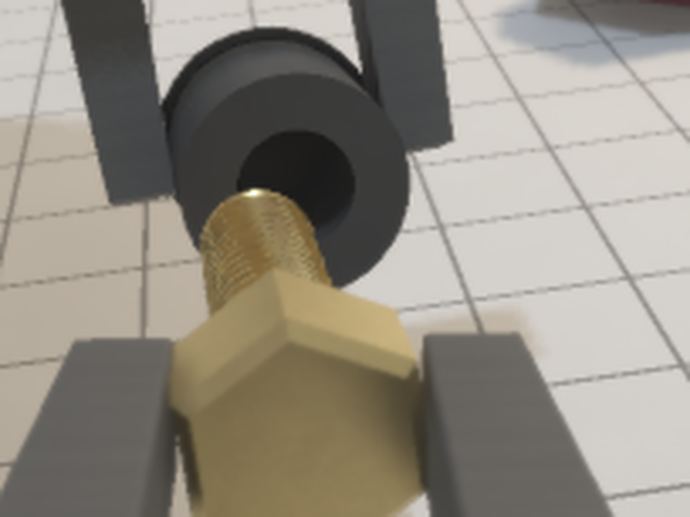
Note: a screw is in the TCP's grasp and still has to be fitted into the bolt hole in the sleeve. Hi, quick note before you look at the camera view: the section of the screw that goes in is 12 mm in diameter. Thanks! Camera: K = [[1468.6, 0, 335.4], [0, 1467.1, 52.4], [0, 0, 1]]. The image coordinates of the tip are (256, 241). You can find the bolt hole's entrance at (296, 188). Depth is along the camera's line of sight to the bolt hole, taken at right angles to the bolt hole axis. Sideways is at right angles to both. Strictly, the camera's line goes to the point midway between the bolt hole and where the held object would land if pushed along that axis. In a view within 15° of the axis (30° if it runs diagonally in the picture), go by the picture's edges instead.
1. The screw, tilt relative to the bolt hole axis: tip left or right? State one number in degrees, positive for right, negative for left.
+3
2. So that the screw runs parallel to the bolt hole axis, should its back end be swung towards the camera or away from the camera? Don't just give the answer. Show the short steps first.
Tip at (256, 241)
30 mm back along its center line: (286, 366)
If it were straight, that would be at (292, 339)
The difference has a component of 22.7 px away from the camera
At about 11.15 px/mm, that's 22.7 / 11.15 = 2.0 mm
Its back end leans asin(2.0 / 30) = 4° that way, so its tip points towards the camera
=> towards
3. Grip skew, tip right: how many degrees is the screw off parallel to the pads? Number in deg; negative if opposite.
-6
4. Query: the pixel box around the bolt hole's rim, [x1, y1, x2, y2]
[236, 129, 354, 245]
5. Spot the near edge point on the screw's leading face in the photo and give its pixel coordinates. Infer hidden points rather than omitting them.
(234, 194)
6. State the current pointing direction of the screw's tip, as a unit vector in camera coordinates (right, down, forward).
[-0.14, -0.23, 0.96]
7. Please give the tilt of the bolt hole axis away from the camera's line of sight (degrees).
16 deg
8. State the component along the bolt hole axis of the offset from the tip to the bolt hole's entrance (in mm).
8.4 mm
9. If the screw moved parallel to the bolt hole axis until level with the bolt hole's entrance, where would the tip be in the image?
(248, 220)
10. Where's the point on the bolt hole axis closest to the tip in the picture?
(306, 207)
